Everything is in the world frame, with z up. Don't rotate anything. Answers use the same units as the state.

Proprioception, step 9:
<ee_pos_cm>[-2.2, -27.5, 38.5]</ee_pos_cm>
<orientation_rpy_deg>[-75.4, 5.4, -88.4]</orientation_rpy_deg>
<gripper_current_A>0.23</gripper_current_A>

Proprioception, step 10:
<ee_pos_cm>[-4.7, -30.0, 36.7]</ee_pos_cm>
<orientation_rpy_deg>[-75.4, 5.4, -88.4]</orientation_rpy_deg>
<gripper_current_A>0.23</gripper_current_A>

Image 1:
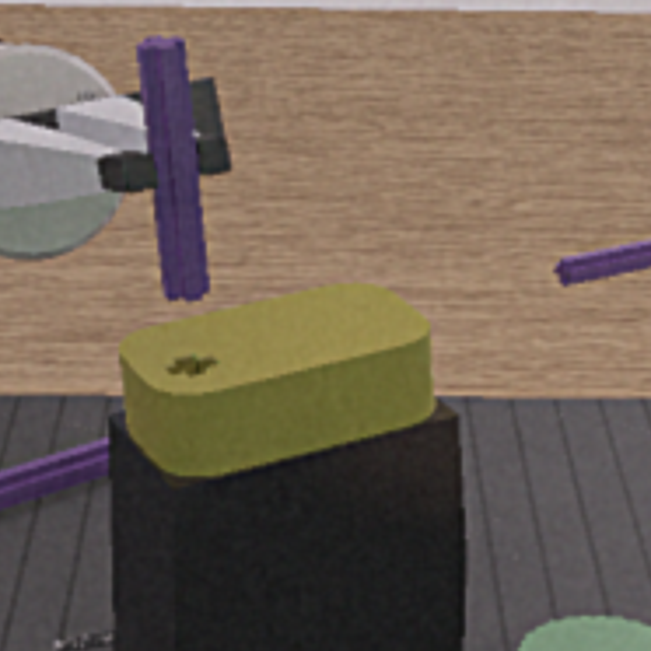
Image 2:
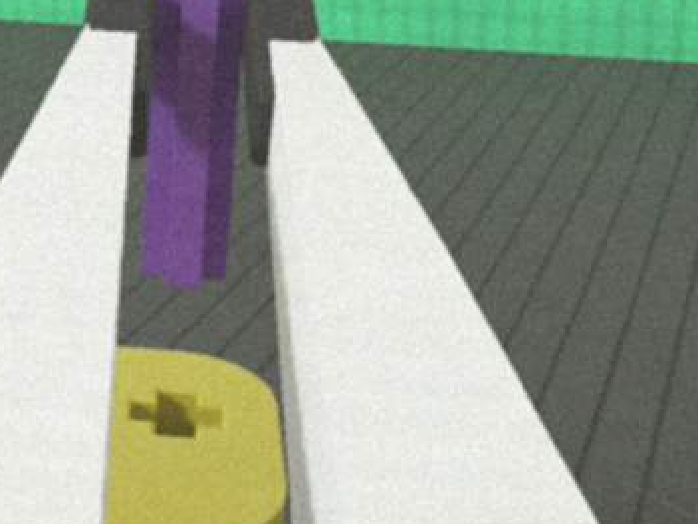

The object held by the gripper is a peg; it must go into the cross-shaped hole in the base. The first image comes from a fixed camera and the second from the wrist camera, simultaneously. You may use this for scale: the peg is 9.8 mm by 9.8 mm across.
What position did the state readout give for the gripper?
[-4.7, -30.0, 36.7]

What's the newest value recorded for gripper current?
0.23 A

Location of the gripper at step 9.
[-2.2, -27.5, 38.5]

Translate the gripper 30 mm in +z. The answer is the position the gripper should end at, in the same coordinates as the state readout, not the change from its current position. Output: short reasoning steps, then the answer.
Now at [-4.7, -30.0, 36.7]
Move by [0.0, 0.0, 3.0]
x: -4.7 + 0.0 = -4.7
y: -30.0 + 0.0 = -30.0
z: 36.7 + 3.0 = 39.7
=> [-4.7, -30.0, 39.7]
